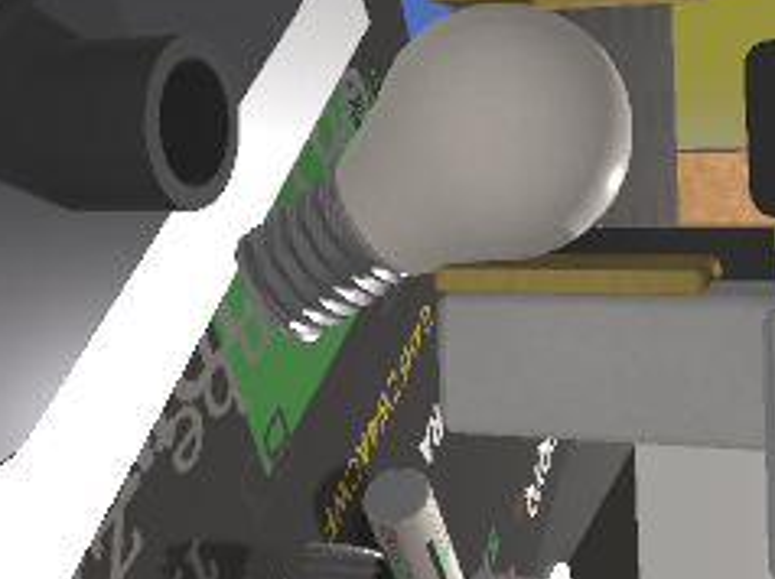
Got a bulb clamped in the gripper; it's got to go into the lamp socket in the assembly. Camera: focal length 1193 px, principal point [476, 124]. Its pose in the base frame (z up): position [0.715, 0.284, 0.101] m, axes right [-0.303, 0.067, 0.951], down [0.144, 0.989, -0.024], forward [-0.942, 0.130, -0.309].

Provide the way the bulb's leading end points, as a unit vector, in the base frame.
[0.11, 0.53, -0.84]
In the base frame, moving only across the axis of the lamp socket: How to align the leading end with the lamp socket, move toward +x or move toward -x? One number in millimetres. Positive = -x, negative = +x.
+3.3
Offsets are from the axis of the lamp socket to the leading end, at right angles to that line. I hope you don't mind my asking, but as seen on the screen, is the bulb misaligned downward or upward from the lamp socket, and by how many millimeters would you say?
Downward, 18.0 mm
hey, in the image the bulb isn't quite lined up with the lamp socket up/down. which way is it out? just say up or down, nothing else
down
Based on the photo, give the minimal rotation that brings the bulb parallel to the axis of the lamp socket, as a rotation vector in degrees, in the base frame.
[-32, 7, 0]
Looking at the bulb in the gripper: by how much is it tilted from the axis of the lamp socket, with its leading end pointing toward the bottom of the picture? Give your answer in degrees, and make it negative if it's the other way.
+33
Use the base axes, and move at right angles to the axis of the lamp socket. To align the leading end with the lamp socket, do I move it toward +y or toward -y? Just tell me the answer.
-y
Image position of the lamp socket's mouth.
[195, 122]
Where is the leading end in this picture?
[276, 289]
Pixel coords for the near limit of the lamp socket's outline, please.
[158, 117]
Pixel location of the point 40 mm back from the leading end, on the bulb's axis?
[584, 74]
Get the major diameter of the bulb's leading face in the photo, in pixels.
126 px
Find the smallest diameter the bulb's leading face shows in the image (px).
55 px
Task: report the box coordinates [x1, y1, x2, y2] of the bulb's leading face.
[232, 235, 317, 344]
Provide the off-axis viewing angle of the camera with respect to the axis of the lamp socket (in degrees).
59 degrees
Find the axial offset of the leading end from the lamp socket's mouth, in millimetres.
9.7 mm
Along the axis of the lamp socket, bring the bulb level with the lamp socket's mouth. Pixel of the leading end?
[195, 287]
